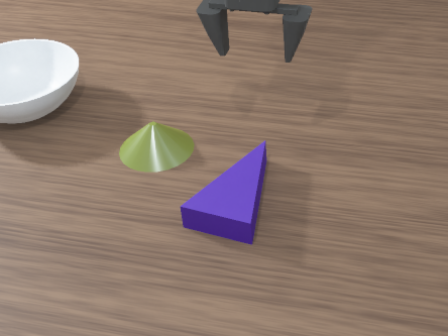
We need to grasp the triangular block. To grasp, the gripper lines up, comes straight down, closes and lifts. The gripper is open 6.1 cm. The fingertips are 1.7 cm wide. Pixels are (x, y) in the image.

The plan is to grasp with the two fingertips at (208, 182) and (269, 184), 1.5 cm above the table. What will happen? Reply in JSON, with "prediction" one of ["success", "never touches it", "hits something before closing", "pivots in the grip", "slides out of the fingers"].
{"prediction": "success"}
